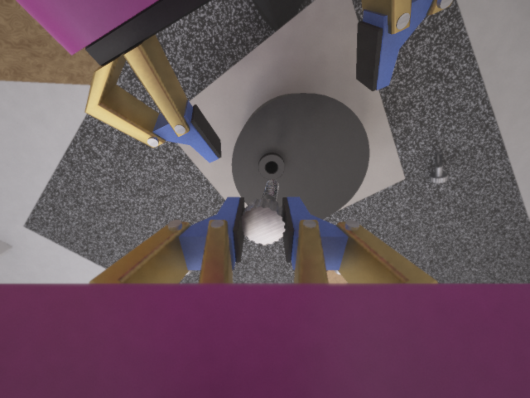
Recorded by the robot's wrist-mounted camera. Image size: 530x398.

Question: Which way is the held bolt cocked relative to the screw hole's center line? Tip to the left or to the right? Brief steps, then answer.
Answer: Tip at (272, 184)
30 mm back along its center line: (266, 209)
If it were straight, that would be at (275, 211)
The difference has a component of 8.7 px to the left
At about 2.06 px/mm, that's 8.7 / 2.06 = 4.2 mm
Its rear end leans asin(4.2 / 30) = 8° that way, so its tip points to the right
Final answer: right

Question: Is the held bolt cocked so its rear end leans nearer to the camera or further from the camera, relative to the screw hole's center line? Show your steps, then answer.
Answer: If it were straight, the held bolt would be seen about 26° from end-on
It's seen about 24° from end-on
Its rear end leans 26 - 24 = 2° nearer to the camera, so its tip points further from the camera
Final answer: nearer

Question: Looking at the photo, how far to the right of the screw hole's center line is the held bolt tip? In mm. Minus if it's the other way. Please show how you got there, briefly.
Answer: Tip at (272, 184), screw hole at (271, 167)
Gap along the axis ≈ 25.8 mm
Pushed straight in, it lands at (271, 170)
Its miss has a component of 0.6 px to the left
Scale that way ≈ 1.34 px/mm
Offset = 0.6 / 1.34 = 0.4 mm
Final answer: -0.4
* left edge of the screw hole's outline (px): (265, 168)
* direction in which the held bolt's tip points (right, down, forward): [0.15, -0.44, 0.89]
